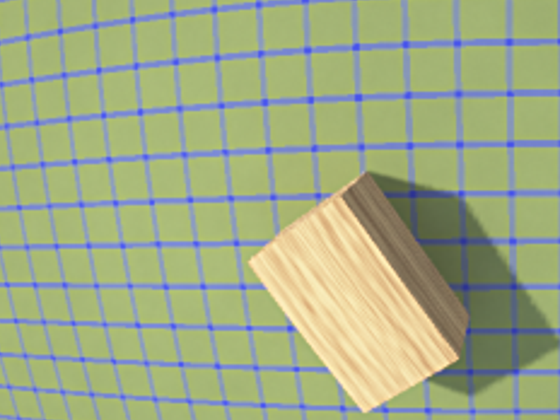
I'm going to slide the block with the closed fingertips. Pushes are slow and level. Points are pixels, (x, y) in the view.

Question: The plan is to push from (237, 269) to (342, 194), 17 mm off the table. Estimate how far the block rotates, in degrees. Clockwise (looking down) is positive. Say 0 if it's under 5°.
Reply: 46
